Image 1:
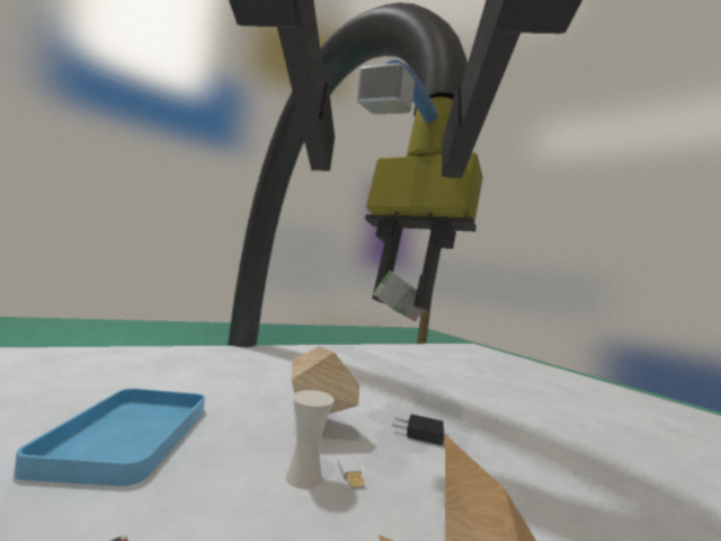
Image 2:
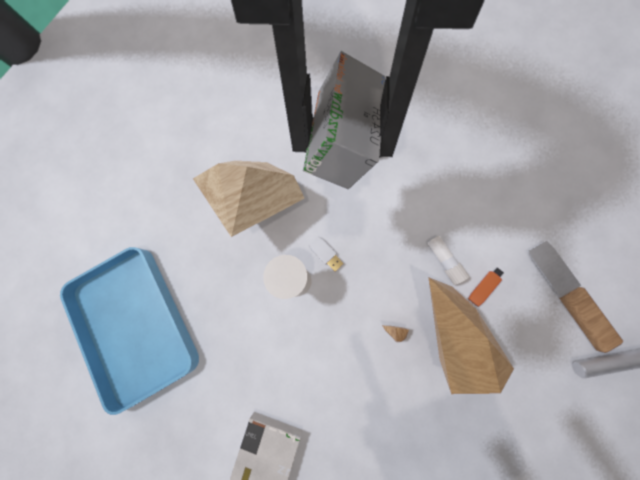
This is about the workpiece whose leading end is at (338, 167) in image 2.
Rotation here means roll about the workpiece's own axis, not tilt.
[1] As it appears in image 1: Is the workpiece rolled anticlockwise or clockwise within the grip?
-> clockwise
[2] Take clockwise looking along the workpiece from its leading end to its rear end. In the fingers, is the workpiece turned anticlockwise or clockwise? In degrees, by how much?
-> clockwise, 26°
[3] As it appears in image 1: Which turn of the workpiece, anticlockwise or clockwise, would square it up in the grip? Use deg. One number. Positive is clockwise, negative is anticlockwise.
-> -26
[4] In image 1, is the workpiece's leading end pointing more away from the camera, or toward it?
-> toward
